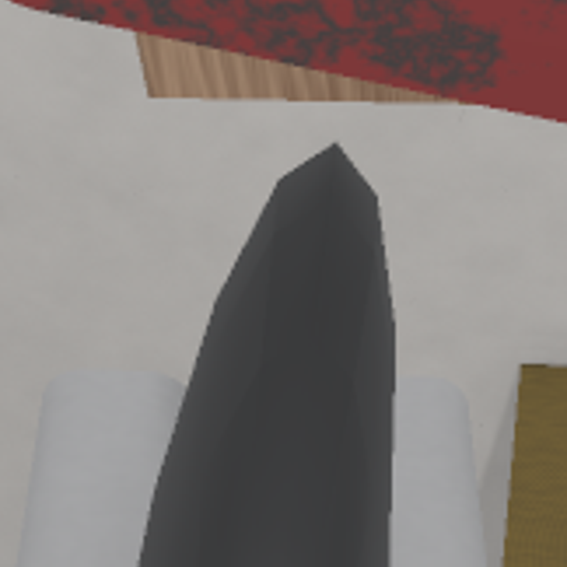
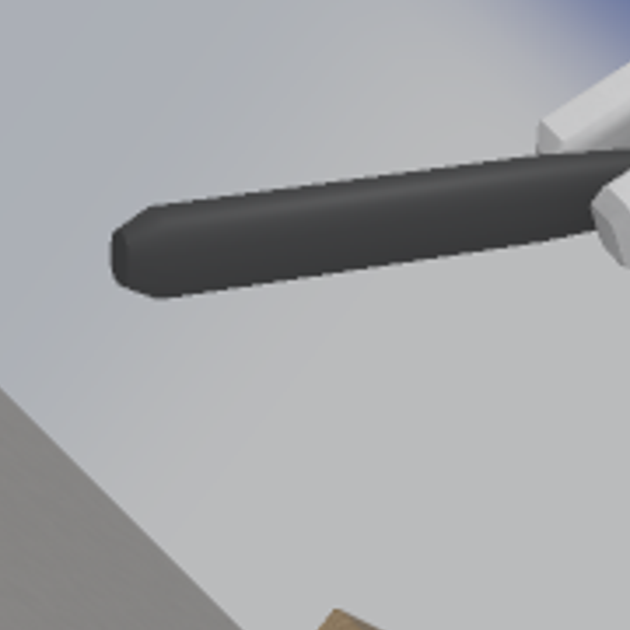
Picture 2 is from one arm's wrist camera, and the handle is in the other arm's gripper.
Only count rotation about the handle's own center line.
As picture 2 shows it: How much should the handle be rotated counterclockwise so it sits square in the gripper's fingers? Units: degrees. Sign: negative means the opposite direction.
-9
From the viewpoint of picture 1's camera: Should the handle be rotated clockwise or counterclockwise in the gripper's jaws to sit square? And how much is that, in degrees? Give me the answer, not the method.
9 degrees counterclockwise
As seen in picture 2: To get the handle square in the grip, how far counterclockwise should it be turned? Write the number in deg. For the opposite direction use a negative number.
-9
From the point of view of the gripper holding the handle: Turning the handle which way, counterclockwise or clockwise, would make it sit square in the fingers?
counterclockwise
